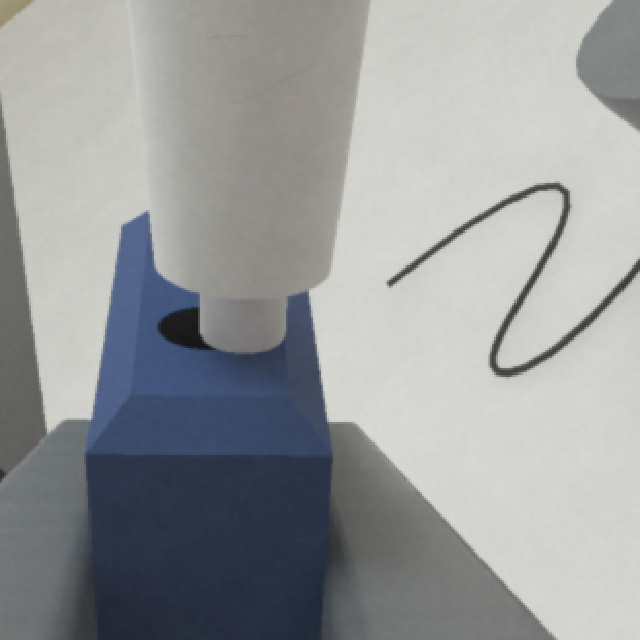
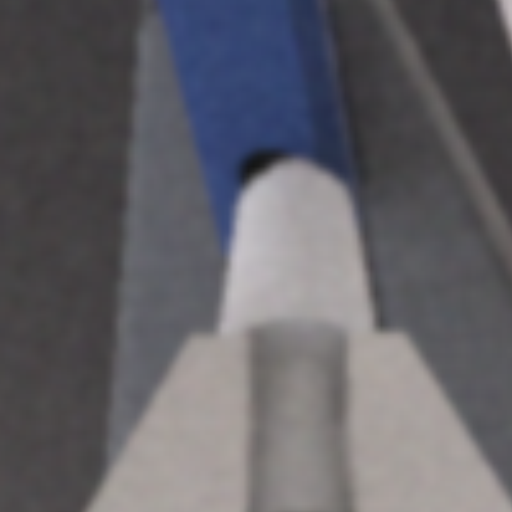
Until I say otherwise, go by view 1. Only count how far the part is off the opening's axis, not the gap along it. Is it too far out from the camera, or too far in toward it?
Too far in toward the camera, 1 mm.

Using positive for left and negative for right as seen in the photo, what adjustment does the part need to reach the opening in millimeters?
+2 mm

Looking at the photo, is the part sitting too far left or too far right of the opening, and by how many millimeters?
Too far right, 2 mm

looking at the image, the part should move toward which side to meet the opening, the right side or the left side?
the left side
